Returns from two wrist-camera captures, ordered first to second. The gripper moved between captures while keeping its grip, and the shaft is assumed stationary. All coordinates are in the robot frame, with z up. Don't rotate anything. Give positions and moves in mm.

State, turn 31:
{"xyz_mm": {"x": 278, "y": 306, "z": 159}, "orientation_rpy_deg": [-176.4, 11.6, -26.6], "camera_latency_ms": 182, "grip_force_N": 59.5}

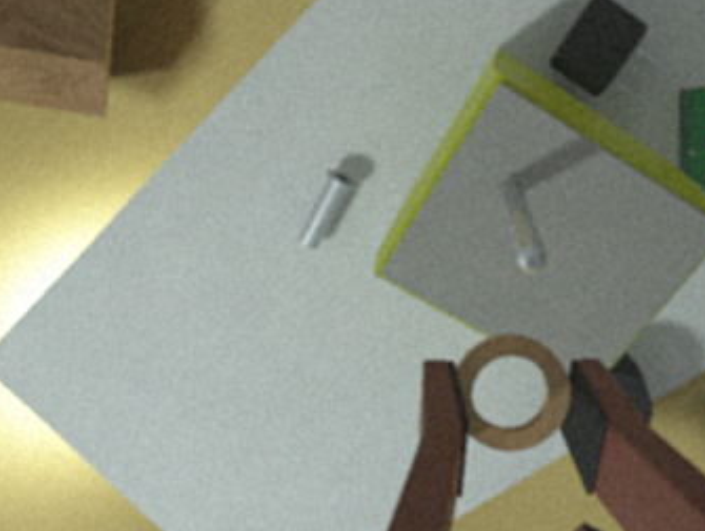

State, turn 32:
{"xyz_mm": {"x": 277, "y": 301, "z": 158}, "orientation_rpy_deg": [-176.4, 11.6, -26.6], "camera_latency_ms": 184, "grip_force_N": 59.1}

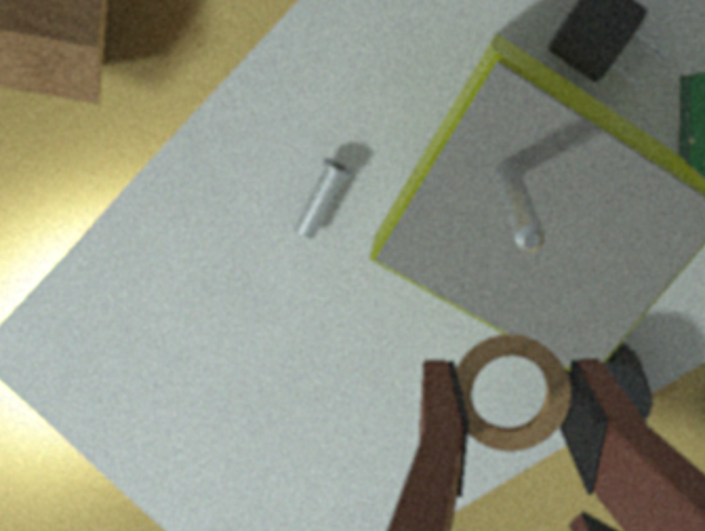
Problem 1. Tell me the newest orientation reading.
[-176.4, 11.6, -26.6]
